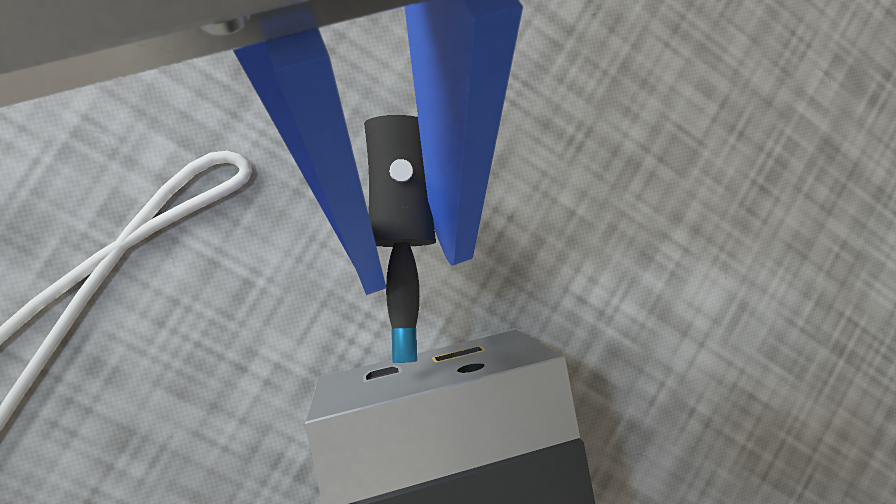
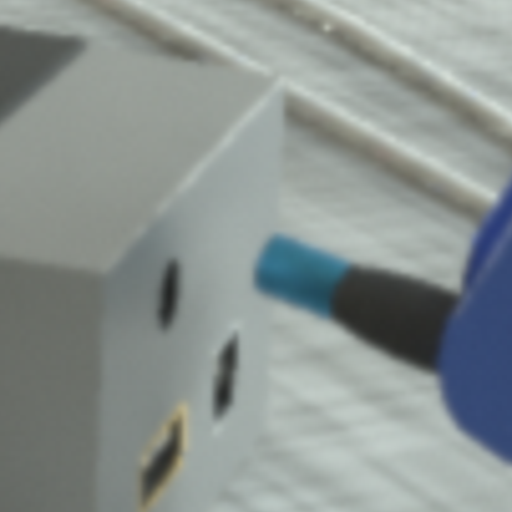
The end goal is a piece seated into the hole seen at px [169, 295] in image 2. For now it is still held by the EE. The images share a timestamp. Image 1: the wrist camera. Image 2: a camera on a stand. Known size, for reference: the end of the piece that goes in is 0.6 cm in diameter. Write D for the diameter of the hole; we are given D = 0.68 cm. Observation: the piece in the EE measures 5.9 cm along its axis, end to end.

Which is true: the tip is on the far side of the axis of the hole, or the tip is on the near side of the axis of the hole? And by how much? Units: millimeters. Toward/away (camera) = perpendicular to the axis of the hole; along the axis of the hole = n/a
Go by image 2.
Far side, 14.6 mm
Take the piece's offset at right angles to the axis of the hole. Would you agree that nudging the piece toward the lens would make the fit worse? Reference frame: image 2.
No
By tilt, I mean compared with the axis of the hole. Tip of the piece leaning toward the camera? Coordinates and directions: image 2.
No
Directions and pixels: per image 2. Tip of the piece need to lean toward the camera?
Yes
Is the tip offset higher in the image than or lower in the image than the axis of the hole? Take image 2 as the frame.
Higher
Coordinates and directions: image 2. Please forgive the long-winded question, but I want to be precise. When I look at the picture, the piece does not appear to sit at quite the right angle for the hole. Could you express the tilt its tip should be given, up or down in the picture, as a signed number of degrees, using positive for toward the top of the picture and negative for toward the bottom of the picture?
-13°
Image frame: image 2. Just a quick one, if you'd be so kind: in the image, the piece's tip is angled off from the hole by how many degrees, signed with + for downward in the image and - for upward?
-13°
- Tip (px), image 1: (404, 362)
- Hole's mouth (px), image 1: (470, 367)
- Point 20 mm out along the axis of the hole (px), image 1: (454, 287)
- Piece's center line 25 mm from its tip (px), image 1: (402, 258)
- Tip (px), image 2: (267, 261)
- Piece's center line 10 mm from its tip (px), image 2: (362, 300)
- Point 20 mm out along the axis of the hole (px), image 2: (387, 330)
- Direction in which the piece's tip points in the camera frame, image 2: [-0.91, -0.38, 0.15]
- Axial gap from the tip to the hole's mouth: 5.0 mm
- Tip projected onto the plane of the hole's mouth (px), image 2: (215, 253)
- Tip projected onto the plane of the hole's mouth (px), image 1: (409, 382)
